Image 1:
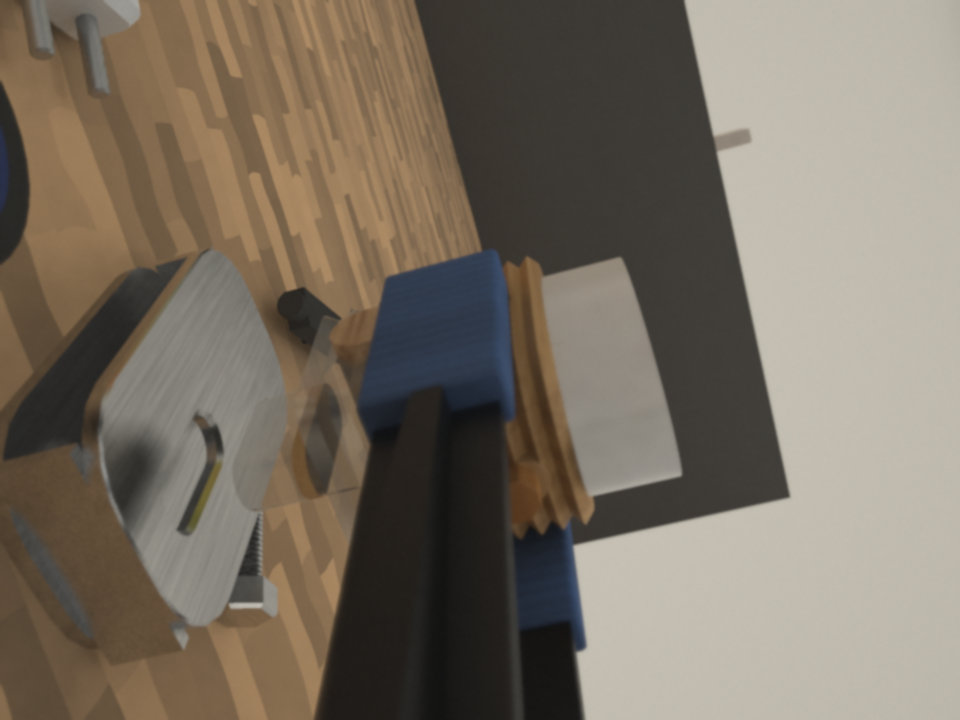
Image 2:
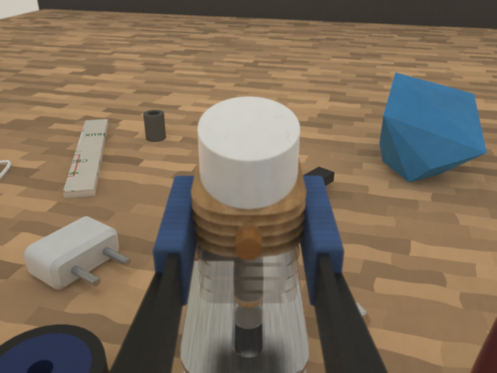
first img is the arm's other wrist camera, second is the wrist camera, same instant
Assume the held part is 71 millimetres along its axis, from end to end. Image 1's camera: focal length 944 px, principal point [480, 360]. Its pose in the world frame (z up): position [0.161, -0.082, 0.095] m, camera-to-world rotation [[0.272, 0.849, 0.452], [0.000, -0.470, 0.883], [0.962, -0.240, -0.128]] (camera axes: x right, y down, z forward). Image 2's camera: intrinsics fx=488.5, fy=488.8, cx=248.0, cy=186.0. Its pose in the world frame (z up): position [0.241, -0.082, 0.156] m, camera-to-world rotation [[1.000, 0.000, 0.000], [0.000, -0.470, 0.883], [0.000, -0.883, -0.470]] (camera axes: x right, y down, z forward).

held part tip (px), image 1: [256, 453]
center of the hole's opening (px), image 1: [195, 468]
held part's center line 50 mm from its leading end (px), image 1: [527, 387]
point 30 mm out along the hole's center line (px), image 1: [352, 430]
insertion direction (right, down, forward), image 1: [-0.96, 0.24, 0.13]
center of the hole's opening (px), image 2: [248, 326]
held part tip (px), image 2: [248, 302]
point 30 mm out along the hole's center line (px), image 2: [248, 263]
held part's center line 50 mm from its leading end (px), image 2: [248, 184]
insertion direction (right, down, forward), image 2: [0.00, 0.88, 0.47]
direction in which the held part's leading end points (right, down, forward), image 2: [0.00, 0.88, 0.47]
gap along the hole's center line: 11.8 mm
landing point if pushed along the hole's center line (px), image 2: [248, 326]
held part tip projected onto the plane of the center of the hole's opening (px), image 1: [195, 468]
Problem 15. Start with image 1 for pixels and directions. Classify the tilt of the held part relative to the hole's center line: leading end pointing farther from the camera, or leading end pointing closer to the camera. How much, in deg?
0°
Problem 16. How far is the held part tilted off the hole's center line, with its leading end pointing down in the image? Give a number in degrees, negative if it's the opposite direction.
0
